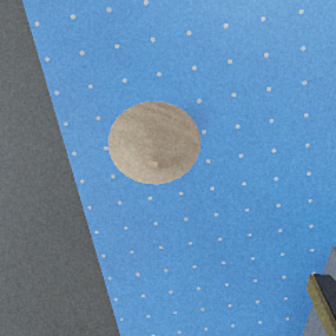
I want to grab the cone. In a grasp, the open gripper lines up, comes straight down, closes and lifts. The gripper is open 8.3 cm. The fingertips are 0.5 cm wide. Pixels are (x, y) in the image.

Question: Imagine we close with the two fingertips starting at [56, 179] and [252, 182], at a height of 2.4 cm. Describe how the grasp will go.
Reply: The fingers miss it, and close on air.
